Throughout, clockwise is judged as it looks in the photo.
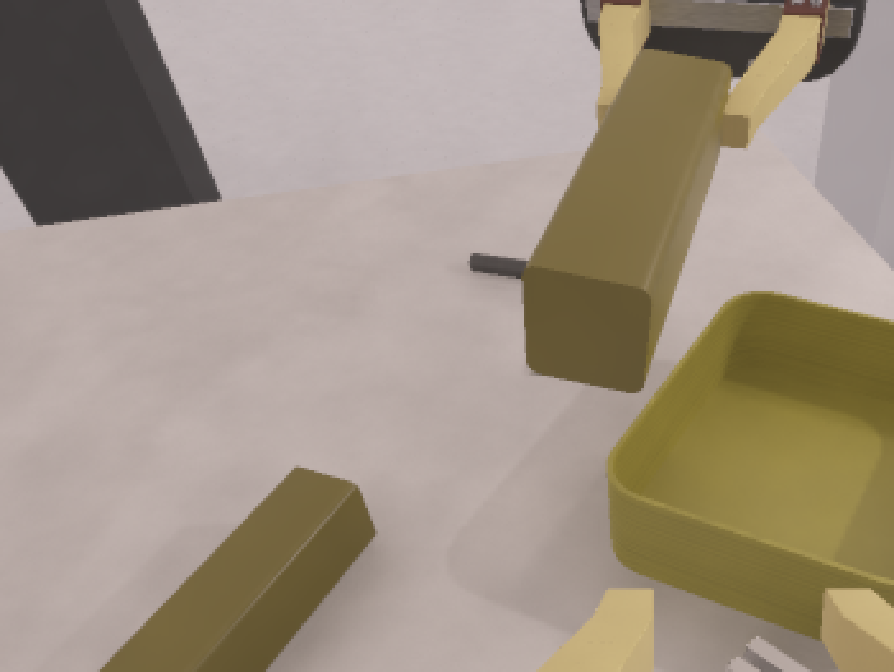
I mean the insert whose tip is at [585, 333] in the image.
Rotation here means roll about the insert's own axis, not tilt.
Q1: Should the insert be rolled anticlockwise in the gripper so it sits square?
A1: yes
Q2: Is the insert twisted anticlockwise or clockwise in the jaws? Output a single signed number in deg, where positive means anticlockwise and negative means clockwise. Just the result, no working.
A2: -5.9
